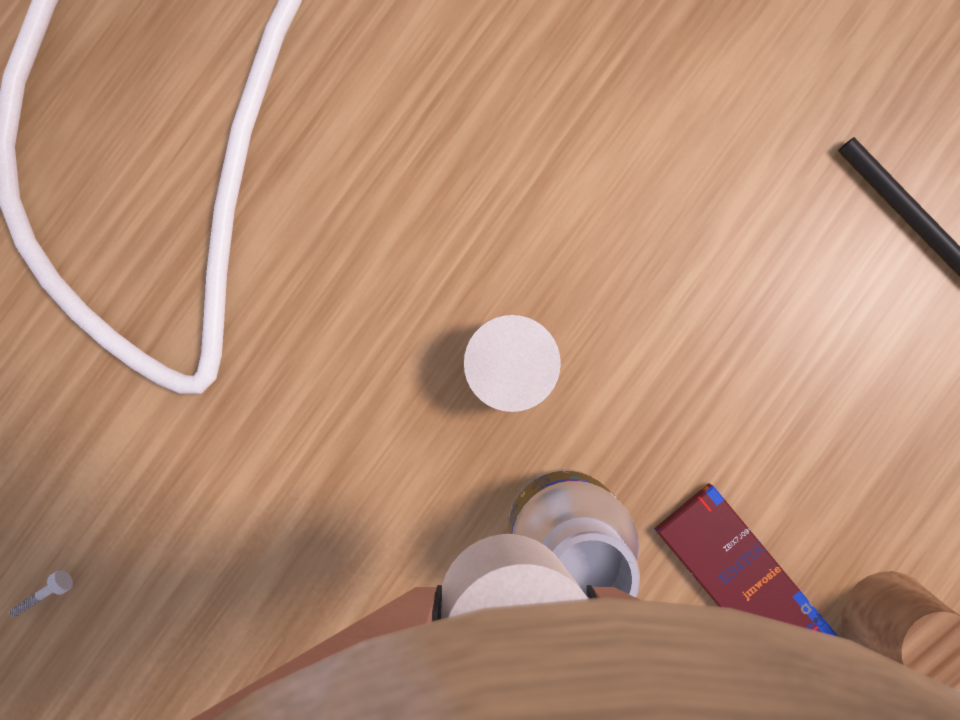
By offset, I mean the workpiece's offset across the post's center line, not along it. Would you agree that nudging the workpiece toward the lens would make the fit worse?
Yes
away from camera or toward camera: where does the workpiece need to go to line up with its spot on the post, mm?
away from camera, 9.4 mm
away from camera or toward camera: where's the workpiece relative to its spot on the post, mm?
toward camera, 9.4 mm
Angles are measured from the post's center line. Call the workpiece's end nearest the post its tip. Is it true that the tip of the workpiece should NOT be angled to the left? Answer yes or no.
yes
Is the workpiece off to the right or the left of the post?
It's off to the left.
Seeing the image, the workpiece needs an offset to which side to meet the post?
The right
